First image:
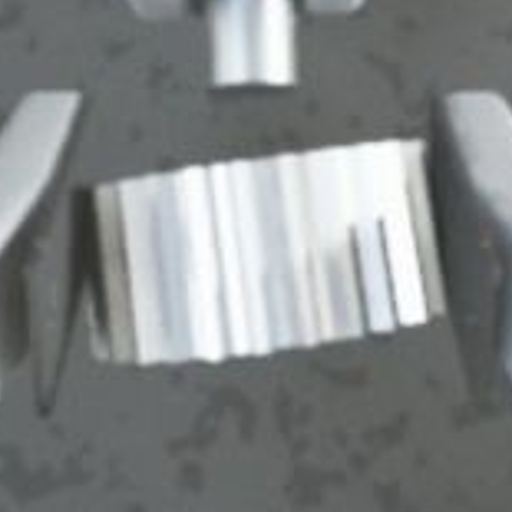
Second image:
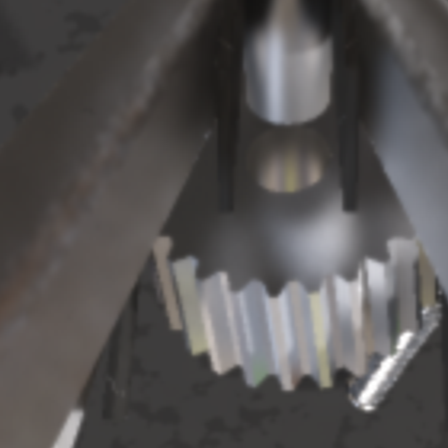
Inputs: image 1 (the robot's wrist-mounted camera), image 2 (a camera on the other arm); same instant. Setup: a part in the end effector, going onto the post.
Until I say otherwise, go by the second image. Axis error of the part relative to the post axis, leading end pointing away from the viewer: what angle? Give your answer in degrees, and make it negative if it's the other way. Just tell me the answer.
-5.2
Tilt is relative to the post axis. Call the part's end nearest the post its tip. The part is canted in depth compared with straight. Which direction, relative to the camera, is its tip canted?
Toward the camera
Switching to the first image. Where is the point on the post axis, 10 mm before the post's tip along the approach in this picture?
(255, 168)
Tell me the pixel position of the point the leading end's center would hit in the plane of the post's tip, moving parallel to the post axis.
(251, 87)
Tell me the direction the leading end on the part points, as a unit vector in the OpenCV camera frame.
[-0.14, -0.97, 0.21]
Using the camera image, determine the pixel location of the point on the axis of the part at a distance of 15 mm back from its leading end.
(271, 291)
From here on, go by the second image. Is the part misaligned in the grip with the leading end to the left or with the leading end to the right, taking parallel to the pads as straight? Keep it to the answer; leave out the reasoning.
left
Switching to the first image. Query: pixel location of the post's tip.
(251, 89)
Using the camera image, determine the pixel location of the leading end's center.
(254, 167)
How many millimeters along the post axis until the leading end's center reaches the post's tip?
10.0 mm
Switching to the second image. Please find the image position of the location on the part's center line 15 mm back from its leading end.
(297, 229)
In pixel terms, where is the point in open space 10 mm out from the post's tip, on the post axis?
(287, 151)
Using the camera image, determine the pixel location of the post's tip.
(287, 95)
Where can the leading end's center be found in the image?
(287, 157)
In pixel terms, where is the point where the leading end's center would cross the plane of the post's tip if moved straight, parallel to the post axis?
(287, 100)
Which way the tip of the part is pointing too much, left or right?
It points too much to the left.
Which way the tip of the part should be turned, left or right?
It should be turned to the right.
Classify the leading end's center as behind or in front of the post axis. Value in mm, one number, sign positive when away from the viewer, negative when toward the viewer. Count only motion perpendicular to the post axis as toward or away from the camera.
-1.1
